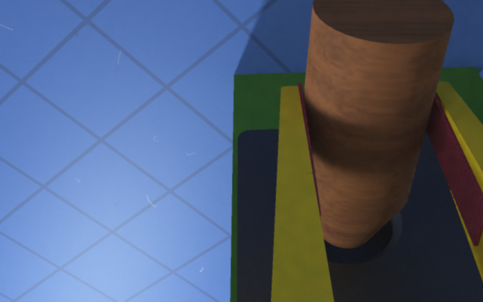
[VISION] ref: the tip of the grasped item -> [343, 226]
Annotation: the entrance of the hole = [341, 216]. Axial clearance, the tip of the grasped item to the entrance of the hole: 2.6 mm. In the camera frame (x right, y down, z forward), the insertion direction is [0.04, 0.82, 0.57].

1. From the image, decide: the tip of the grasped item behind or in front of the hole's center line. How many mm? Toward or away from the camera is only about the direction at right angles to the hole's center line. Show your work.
Leading end at [343, 226], hole at [341, 216]
Gap along the axis ≈ 2.6 mm
Pushed straight in, it lands at [343, 233]
Its miss has a component of 17.5 px toward the viewer
Scale that way ≈ 2.84 px/mm
Offset = 17.5 / 2.84 = 6.2 mm
Final answer: In front, 6.2 mm
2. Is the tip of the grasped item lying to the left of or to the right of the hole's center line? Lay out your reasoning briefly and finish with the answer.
Leading end at [343, 226], hole at [341, 216]
Gap along the axis ≈ 2.6 mm
Pushed straight in, it lands at [343, 233]
Its miss has a component of 3.3 px to the right
Scale that way ≈ 3.85 px/mm
Offset = 3.3 / 3.85 = 0.9 mm
Final answer: Right
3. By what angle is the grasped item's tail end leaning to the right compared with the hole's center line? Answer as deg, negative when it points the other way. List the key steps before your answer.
Leading end at [343, 226]
50 mm back along its center line: [372, 62]
If it were straight, that would be at [358, 62]
The difference has a component of 13.7 px to the right
At about 4.9 px/mm, that's 13.7 / 4.9 = 2.8 mm
Its tail end leans asin(2.8 / 50) = 3° that way, so its leading end points to the left
Final answer: 3
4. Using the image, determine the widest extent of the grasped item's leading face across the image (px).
55 px
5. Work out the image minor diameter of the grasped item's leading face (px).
40 px
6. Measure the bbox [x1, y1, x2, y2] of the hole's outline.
[289, 180, 394, 257]
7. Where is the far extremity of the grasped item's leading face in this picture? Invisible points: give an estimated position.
[345, 207]
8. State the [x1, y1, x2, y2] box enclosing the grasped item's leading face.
[316, 207, 371, 248]
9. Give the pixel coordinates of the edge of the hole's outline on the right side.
[394, 222]
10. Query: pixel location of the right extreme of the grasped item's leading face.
[371, 231]
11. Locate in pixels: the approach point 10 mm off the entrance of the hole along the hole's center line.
[343, 189]
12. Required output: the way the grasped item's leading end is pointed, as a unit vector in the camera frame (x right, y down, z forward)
[-0.01, 0.82, 0.58]
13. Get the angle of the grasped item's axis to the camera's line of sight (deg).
43 degrees
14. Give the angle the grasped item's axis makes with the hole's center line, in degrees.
3 degrees
